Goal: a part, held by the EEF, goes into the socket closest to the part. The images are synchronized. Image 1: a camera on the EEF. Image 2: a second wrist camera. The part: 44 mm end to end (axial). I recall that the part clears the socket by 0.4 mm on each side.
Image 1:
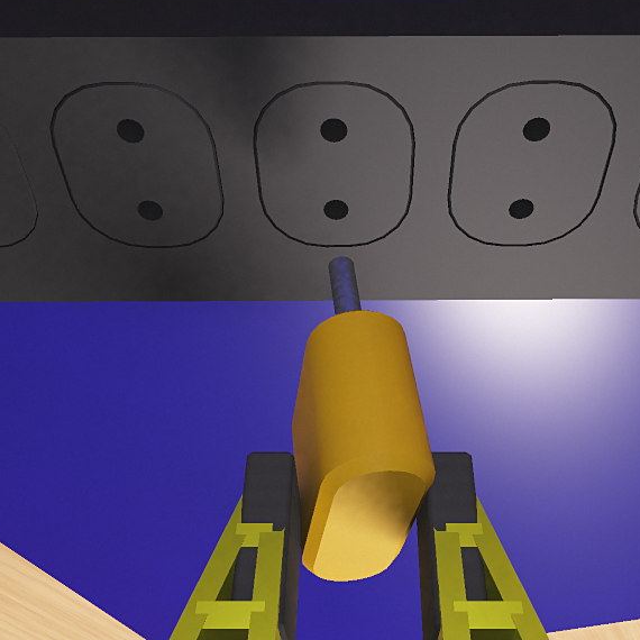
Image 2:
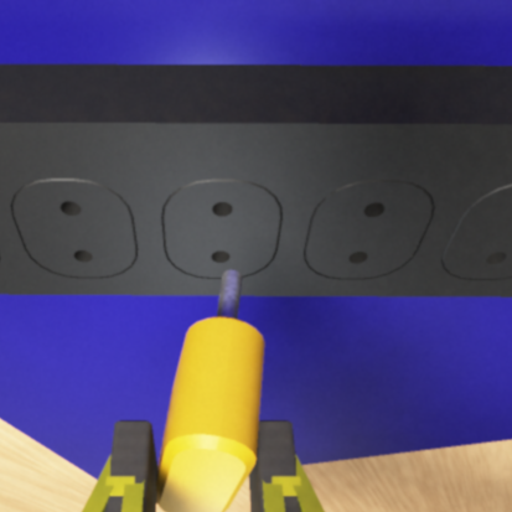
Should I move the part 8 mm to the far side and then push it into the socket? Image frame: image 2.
Not yet. Tilt the part's rear end 7 deg right and 4 deg to the far side, pivoting on its tip. Twist it 9 deg counterclockwise, as seen from its rear end. Then make that move, and push it straight in.
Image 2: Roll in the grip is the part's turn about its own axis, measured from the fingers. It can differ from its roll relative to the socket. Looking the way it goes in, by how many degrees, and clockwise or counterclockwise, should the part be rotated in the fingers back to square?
It should be rotated 10° counterclockwise back to square.
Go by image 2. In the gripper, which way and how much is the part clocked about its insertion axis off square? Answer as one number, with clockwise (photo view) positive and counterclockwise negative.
10°
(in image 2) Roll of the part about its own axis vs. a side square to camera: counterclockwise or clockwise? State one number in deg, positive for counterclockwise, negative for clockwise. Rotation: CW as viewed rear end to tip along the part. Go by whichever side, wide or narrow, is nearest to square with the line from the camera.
-6
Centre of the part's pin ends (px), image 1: (332, 300)
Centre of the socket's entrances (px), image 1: (334, 171)
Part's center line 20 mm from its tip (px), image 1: (345, 391)
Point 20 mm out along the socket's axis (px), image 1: (333, 235)
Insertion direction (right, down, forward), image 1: [-0.01, -0.70, 0.71]
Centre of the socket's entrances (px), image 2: (221, 234)
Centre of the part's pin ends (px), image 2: (224, 301)
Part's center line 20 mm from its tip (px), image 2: (214, 375)
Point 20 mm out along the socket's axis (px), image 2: (222, 294)
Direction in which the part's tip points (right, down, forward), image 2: [0.13, -0.77, 0.63]
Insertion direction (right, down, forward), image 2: [0.01, -0.81, 0.58]
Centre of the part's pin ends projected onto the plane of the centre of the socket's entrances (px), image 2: (222, 212)
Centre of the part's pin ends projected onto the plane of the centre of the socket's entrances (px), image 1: (335, 206)
